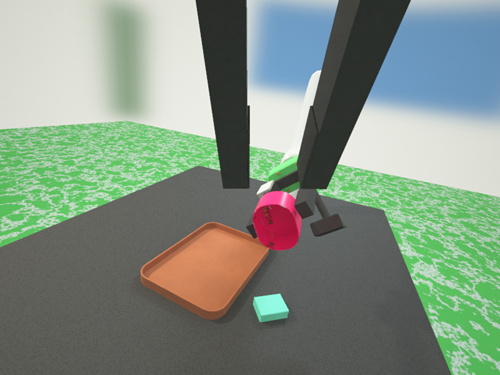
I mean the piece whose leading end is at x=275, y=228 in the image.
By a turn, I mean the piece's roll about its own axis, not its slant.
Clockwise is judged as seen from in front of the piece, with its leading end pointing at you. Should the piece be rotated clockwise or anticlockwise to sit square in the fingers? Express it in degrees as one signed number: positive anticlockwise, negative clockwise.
18
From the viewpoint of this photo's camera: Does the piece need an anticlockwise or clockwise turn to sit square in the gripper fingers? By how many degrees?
Anticlockwise, 18 degrees
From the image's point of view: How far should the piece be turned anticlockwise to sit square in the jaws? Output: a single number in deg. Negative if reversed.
18
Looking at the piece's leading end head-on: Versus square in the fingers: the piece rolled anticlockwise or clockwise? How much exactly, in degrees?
Clockwise, 18 degrees
